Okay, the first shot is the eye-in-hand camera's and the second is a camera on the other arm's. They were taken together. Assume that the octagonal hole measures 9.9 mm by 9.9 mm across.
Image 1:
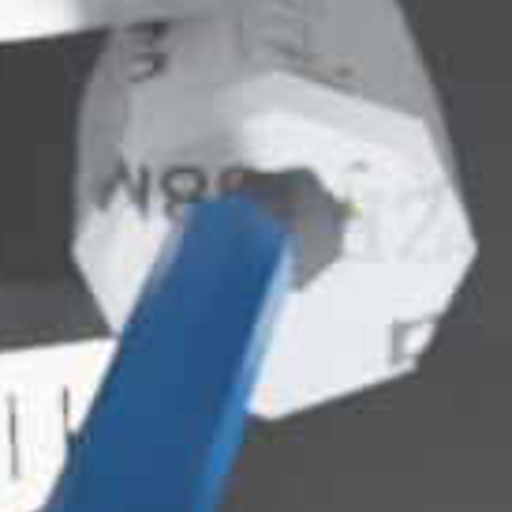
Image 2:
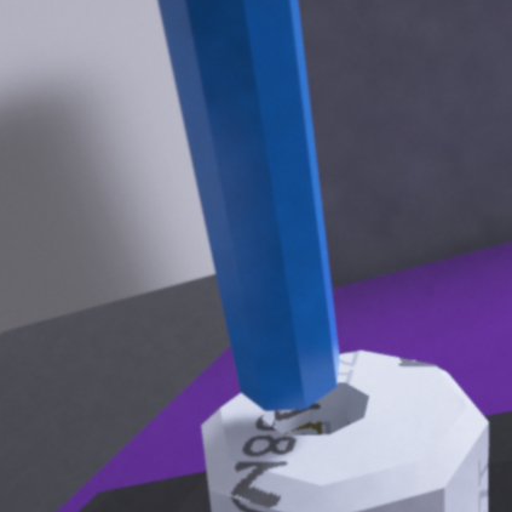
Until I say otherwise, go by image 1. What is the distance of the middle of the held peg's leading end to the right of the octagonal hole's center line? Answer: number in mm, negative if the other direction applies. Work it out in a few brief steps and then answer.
Tip at [232, 249], octagonal hole at [276, 231]
Gap along the axis ≈ 4.8 mm
Pushed straight in, it lands at [229, 214]
Its miss has a component of 45.1 px to the left
Scale that way ≈ 14.21 px/mm
Offset = 45.1 / 14.21 = 3.2 mm
Final answer: -3.2
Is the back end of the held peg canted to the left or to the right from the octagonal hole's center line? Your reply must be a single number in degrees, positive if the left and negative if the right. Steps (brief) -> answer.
Tip at [232, 249]
20 mm back along its center line: [166, 411]
If it were straight, that would be at [245, 416]
The difference has a component of 77.9 px to the left
At about 16.33 px/mm, that's 77.9 / 16.33 = 4.8 mm
Its back end leans asin(4.8 / 20) = 14° that way, so its tip points to the right
Final answer: 14
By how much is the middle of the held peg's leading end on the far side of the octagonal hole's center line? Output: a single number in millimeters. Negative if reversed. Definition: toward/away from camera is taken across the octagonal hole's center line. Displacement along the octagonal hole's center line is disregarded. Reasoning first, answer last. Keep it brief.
Image 1: tip at [232, 249], octagonal hole at [276, 231]
Image 2: tip at [292, 380], octagonal hole at [317, 407]
Let g be the gap along the axis, d the offset away from image 1's camera, and s the offset to the right in image 1
s ≈ -3.2 mm
In image 1 it looks 0.9 mm out along the axis: 0.51 g + 0.86 d + 0.02 s = 0.9
In image 2 it looks 2.7 mm out along the axis: 0.87 g - 0.07 d + 0.5 s = 2.7
Solving: g = 4.8 mm, d = -1.7 mm
Final answer: -1.7
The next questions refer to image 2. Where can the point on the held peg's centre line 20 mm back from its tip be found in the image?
[261, 189]
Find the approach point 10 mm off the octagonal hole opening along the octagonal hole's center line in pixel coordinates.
[311, 314]
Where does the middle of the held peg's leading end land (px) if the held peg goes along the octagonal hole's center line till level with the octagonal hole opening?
[295, 425]
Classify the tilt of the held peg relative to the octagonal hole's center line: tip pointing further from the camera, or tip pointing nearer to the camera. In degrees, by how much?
13 degrees further
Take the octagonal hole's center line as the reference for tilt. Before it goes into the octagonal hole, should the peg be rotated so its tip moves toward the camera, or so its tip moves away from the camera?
It should be rotated so its tip moves toward the camera.
